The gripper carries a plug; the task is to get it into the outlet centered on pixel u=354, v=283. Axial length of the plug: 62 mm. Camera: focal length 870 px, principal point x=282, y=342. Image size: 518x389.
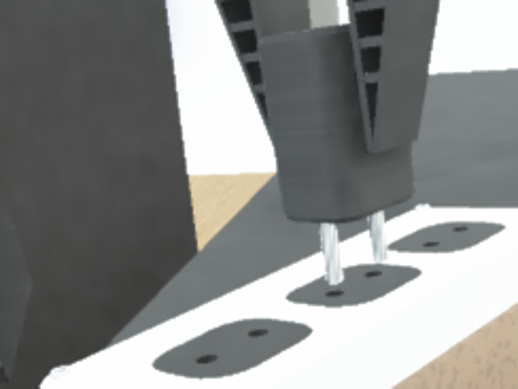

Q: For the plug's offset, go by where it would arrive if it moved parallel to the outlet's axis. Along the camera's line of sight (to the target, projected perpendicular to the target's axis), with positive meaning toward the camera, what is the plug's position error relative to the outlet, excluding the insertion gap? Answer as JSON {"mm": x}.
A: {"mm": 25}
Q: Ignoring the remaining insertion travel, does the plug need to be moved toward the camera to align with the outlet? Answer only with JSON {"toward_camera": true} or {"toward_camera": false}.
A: {"toward_camera": false}
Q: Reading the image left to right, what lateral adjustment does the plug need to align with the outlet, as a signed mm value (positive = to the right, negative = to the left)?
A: -2 mm
